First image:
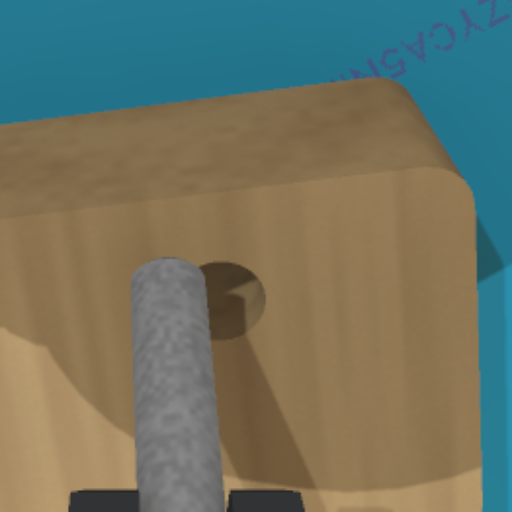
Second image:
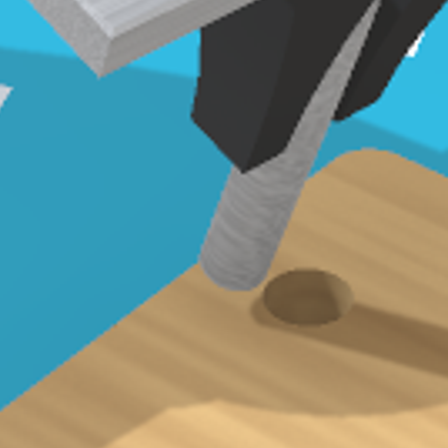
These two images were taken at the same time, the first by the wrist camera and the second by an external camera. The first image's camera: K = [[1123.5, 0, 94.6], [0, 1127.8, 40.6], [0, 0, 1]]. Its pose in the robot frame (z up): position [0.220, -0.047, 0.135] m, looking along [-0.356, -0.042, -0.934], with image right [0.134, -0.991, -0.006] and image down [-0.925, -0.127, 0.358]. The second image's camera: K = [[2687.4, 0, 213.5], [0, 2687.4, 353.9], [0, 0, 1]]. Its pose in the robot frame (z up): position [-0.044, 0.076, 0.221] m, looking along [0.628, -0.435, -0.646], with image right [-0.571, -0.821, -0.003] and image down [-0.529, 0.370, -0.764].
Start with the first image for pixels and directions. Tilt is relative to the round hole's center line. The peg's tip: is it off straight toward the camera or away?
Toward, by 19°.
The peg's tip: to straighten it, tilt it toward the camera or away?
Away, by 19°.
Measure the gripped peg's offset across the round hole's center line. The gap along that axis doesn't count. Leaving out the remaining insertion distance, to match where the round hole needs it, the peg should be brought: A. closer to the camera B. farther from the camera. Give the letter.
B
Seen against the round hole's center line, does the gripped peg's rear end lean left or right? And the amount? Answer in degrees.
2 degrees left
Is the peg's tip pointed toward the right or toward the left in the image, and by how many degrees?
Toward the right, 2°
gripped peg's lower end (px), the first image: (167, 275)
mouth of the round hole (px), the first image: (219, 301)
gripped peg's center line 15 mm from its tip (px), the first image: (174, 398)
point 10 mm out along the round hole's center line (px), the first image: (228, 356)
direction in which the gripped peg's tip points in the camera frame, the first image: [0.00, -0.65, 0.76]
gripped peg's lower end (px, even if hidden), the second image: (231, 267)
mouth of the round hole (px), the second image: (308, 297)
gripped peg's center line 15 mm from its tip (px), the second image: (263, 187)
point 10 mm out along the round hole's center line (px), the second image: (309, 228)
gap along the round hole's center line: 4.2 mm
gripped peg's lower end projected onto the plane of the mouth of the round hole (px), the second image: (231, 295)
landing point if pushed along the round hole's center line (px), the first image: (165, 254)
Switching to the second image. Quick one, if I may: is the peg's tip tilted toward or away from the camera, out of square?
Away
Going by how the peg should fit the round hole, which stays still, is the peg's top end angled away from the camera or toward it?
The top end is angled 14 degrees toward the camera.
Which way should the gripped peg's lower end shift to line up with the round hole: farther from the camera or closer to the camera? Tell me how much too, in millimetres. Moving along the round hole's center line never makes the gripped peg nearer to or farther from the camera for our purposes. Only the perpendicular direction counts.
0.0 mm
